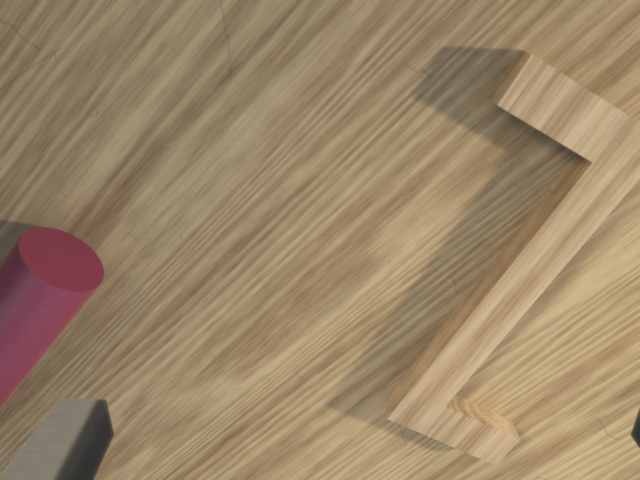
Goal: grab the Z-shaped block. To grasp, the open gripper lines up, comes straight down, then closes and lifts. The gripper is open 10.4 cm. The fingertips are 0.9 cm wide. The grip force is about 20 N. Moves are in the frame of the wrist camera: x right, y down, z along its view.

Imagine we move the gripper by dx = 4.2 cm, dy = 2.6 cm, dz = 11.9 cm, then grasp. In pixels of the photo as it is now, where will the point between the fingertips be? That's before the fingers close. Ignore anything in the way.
(445, 386)

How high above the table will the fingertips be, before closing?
1.4 cm

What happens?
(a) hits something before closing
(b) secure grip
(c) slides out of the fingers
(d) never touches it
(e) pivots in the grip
d

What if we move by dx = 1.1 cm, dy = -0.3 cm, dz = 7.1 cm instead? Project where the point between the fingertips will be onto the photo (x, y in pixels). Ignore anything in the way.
(384, 336)

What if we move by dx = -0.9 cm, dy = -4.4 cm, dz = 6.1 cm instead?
(323, 211)

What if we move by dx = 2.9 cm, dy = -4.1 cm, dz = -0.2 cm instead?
(523, 209)
